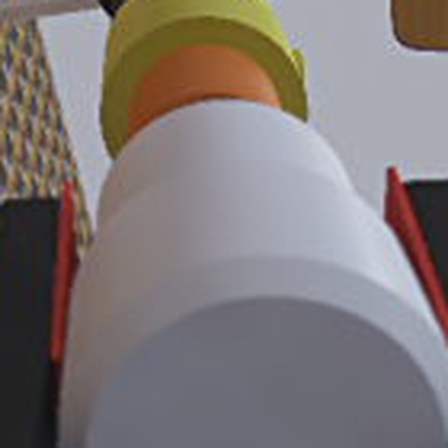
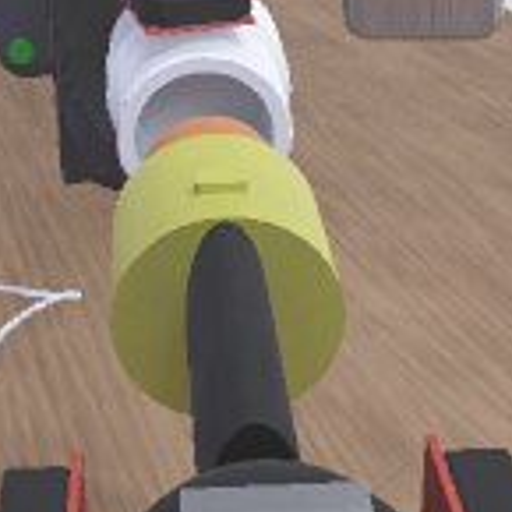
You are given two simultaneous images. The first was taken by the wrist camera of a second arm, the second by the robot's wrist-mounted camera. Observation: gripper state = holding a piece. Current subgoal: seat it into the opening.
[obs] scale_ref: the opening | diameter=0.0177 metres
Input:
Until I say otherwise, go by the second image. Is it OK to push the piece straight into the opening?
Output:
Yes. It's lined up and straight, so guide it straight in.
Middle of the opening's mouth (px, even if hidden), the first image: (224, 219)
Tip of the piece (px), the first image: (211, 168)
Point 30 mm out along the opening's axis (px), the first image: (204, 99)
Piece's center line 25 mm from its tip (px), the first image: (198, 81)
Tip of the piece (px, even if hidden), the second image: (208, 177)
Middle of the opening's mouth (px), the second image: (204, 138)
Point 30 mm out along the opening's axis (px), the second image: (218, 247)
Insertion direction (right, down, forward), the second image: [-0.01, -0.44, 0.90]
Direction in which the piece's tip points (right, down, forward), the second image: [-0.01, -0.43, 0.90]
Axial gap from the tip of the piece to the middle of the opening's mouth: 11.0 mm
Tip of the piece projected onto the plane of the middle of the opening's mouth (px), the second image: (204, 141)
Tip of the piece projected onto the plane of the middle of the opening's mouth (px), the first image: (220, 219)
